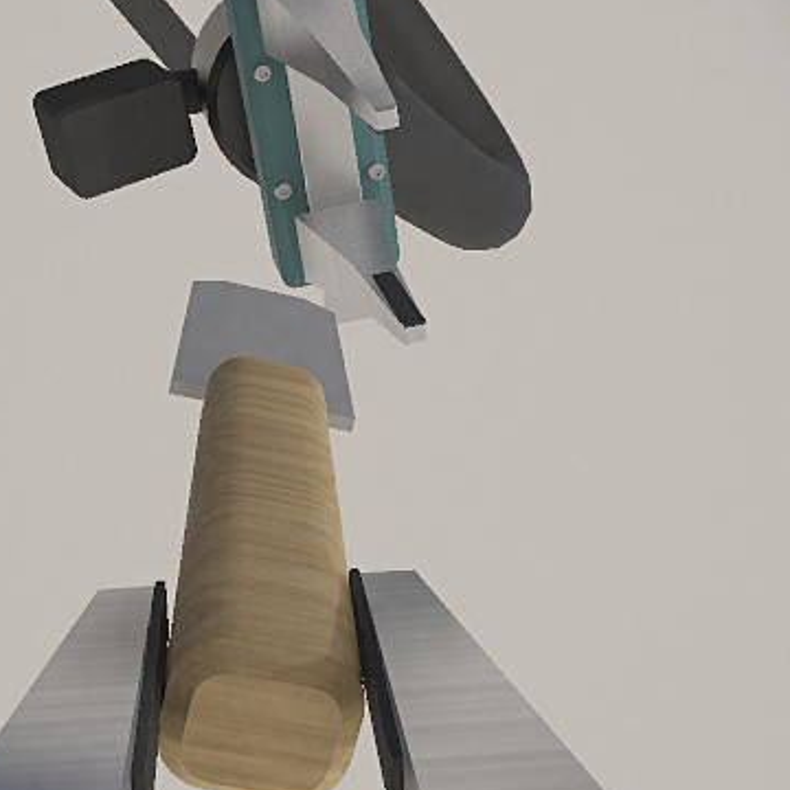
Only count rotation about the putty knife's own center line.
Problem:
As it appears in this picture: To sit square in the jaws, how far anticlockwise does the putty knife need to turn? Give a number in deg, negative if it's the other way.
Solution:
15

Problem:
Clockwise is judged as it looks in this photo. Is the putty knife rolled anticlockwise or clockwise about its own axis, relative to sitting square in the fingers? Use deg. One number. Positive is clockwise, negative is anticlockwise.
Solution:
15

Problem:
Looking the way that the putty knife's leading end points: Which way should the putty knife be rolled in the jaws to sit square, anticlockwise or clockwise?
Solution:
Anticlockwise

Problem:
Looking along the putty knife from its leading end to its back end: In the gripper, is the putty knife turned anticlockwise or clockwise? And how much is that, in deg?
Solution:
Anticlockwise, 15°
